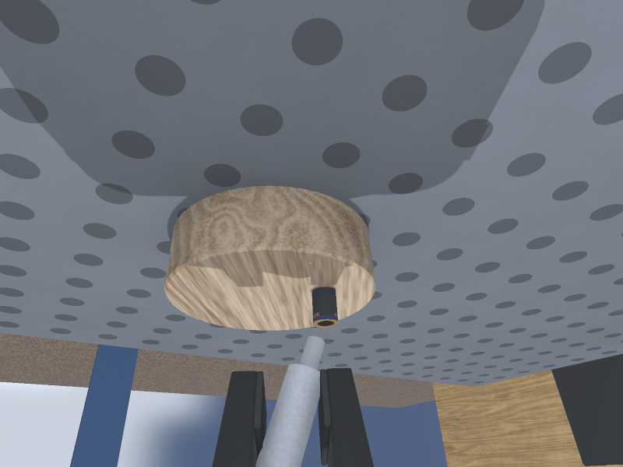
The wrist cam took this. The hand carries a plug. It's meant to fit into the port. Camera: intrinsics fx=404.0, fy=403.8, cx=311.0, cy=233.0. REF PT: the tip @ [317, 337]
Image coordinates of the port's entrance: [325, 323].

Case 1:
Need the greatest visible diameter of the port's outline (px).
17 px

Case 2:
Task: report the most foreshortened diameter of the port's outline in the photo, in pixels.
5 px

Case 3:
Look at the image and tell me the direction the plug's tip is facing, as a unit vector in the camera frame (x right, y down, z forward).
[0.29, -0.78, 0.56]

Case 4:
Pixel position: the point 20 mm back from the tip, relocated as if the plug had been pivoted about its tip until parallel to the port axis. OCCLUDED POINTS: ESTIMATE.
[320, 407]

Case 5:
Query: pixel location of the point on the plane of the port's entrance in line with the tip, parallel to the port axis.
[315, 310]

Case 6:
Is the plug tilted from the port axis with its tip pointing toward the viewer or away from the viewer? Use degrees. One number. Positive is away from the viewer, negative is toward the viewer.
5

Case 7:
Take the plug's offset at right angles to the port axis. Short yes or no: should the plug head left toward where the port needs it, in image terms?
No

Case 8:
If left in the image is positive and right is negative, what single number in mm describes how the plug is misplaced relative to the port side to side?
+3.1 mm

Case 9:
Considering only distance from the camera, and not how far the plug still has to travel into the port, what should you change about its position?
Move it farther from the camera
